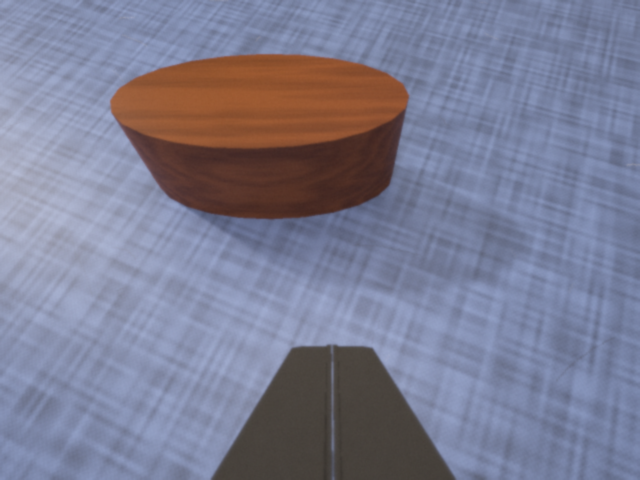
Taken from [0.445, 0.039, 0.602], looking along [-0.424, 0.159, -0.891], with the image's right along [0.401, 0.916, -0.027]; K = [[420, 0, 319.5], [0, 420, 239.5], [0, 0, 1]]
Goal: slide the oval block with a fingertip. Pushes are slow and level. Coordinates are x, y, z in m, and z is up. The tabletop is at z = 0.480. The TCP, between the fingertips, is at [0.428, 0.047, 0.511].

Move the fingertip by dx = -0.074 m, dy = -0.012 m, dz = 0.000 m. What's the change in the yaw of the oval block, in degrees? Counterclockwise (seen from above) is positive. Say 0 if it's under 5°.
-19
